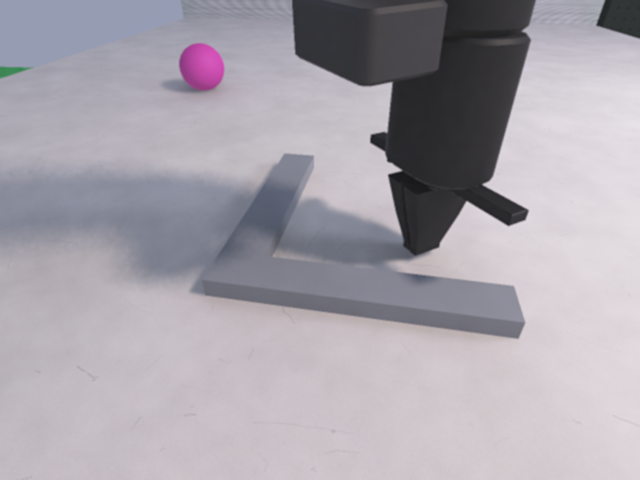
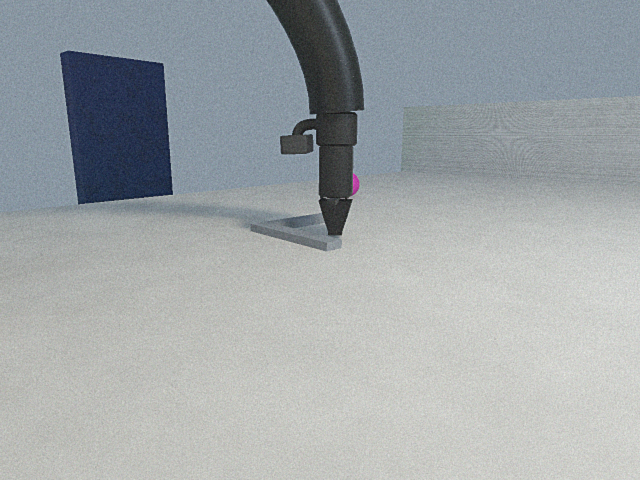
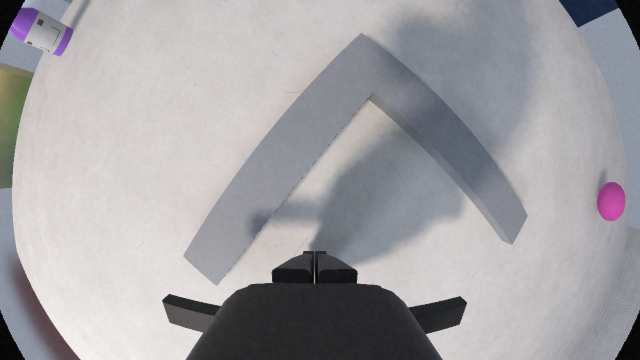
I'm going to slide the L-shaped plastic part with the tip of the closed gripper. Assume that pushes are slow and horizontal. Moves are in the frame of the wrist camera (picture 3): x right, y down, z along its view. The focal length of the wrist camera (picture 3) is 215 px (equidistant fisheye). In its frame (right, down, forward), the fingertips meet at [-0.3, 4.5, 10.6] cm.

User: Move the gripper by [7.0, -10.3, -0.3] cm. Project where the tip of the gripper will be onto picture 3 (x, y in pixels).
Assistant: [436, 80]

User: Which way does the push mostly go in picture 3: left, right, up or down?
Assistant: up

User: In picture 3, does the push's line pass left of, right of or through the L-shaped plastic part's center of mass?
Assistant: Through it

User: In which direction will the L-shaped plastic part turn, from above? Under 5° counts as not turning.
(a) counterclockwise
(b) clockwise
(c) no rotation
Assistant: c

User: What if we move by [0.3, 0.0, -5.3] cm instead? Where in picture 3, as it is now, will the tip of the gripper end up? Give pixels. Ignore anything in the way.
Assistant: [321, 332]

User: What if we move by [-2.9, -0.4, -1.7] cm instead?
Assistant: [250, 270]

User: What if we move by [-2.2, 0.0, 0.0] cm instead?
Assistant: [273, 265]

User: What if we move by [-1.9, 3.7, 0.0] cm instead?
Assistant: [282, 320]
